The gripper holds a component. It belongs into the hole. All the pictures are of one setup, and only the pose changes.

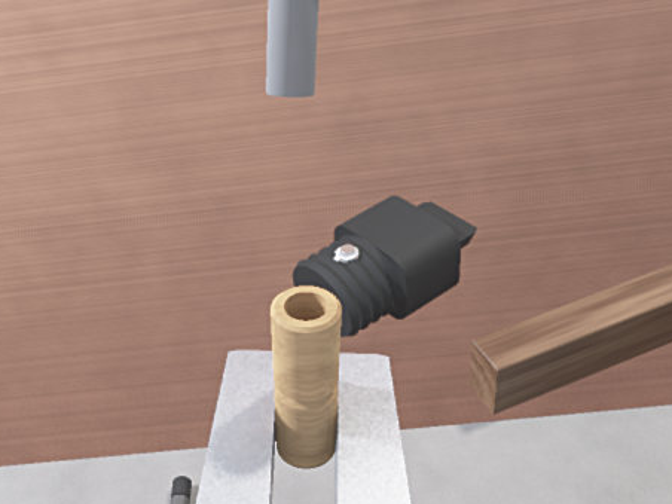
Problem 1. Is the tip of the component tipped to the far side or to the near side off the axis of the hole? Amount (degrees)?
Near side, 20.1°
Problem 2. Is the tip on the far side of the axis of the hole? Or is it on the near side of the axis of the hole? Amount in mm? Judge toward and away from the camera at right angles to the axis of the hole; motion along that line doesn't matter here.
Near side, 0.5 mm
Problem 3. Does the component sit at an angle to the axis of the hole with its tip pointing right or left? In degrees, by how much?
Left, 2.7°

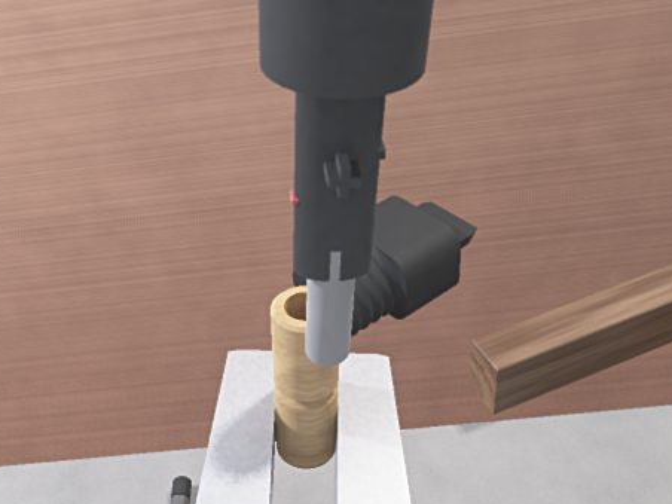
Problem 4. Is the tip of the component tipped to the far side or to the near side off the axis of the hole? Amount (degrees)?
Near side, 1.6°
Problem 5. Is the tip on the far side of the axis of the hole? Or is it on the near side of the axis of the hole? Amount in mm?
Near side, 10.1 mm
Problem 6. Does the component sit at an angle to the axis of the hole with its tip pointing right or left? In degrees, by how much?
Left, 1.3°

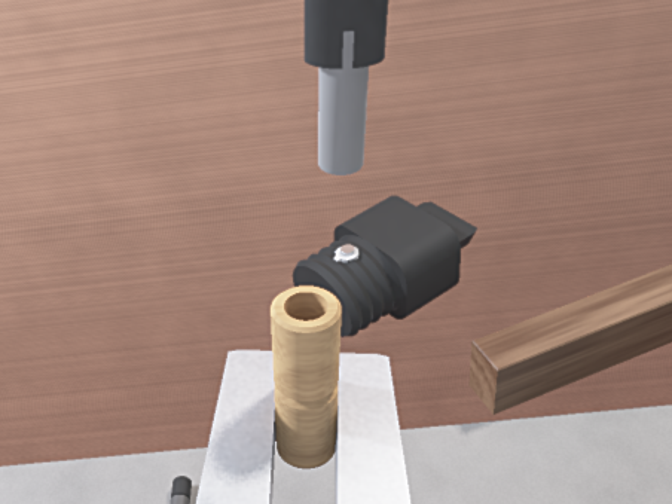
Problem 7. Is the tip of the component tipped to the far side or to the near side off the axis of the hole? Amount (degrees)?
Near side, 0.8°
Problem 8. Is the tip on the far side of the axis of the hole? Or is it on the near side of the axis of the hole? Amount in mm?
Near side, 0.4 mm
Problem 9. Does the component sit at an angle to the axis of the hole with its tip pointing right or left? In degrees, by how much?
Left, 0.2°

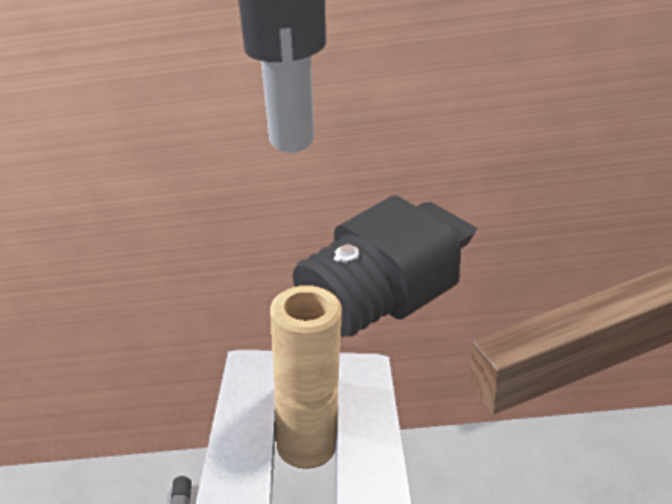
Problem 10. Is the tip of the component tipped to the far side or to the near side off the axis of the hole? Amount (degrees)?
Far side, 13.6°
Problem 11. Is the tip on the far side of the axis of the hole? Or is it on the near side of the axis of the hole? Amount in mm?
Far side, 1.4 mm
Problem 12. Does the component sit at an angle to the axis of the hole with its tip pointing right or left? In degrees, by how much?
Right, 2.4°

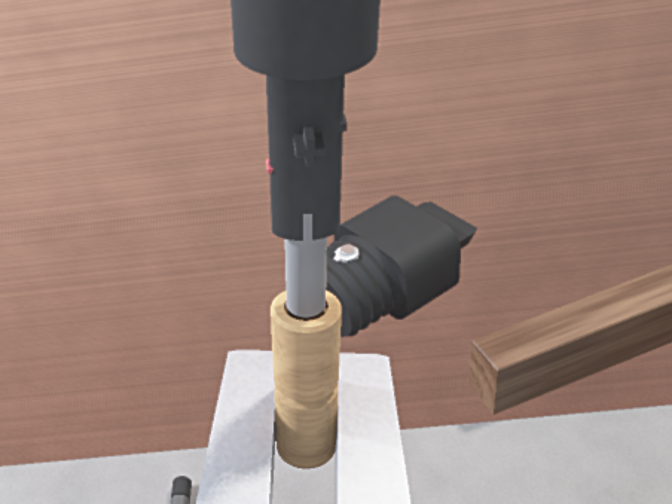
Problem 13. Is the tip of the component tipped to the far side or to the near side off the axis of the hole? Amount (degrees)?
0.0°
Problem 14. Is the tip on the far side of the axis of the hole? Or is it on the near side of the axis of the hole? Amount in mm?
0.0 mm
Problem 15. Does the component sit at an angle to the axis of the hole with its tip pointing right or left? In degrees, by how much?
0.0°

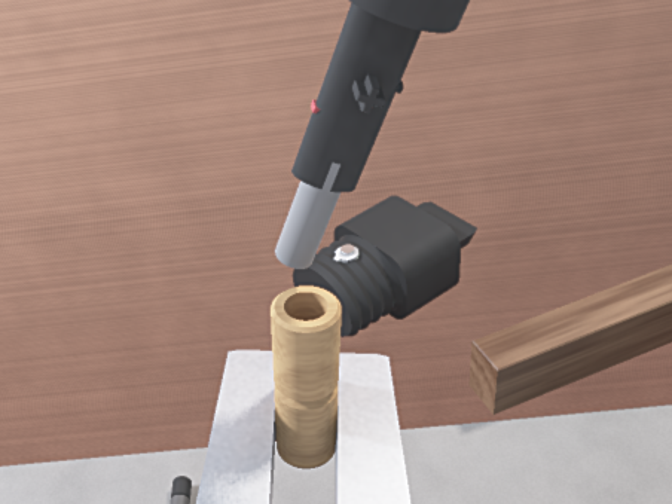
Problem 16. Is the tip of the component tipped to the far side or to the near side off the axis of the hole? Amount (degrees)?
Near side, 2.0°
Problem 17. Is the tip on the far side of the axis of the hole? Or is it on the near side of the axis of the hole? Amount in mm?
Far side, 3.7 mm
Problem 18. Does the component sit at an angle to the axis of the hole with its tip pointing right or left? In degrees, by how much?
Left, 18.5°

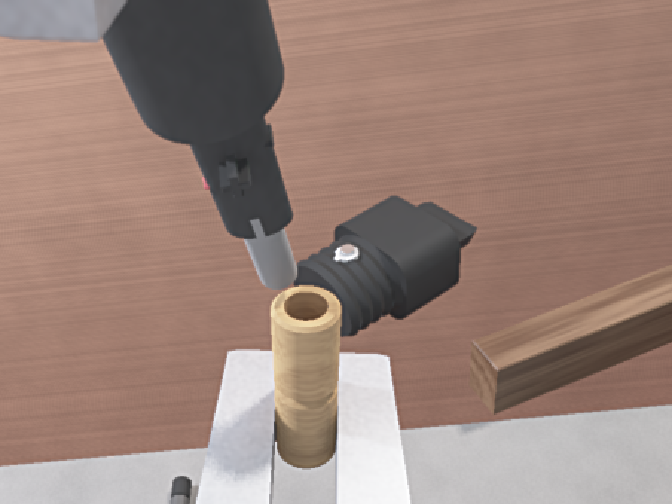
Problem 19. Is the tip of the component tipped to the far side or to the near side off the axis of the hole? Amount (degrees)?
Far side, 19.3°
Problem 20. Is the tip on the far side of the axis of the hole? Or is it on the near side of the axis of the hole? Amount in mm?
Far side, 2.9 mm
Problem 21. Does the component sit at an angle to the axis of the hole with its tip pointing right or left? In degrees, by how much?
Right, 9.7°
